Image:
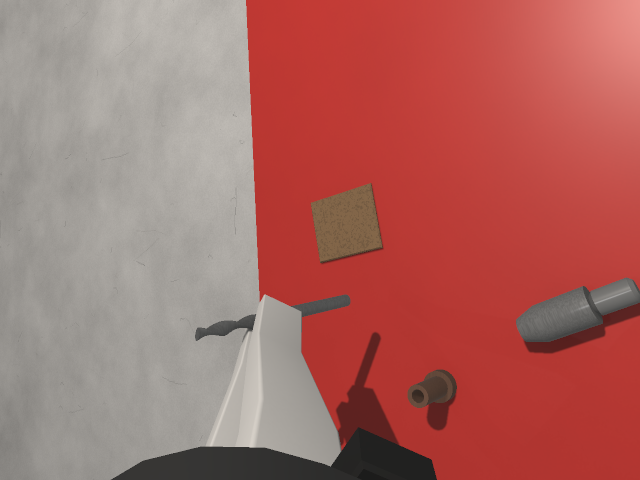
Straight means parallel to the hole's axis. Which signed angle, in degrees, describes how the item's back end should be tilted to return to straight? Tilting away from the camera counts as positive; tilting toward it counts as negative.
-9°

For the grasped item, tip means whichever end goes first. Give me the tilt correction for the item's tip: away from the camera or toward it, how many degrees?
Away from the camera, 9°

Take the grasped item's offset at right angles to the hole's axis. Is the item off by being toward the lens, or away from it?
Away from the lens, 13.9 mm.

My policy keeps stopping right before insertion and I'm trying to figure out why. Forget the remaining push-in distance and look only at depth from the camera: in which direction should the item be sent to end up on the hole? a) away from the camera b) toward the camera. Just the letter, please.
b

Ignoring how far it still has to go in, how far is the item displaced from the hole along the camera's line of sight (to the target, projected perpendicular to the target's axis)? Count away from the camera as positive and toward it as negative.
+13.9 mm

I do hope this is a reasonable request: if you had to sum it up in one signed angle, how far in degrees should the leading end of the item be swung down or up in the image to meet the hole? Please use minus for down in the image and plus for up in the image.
-3°

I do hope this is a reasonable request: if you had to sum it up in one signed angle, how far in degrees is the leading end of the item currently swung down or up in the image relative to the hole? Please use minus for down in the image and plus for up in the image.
+3°

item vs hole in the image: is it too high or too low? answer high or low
high

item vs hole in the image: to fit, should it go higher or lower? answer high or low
low
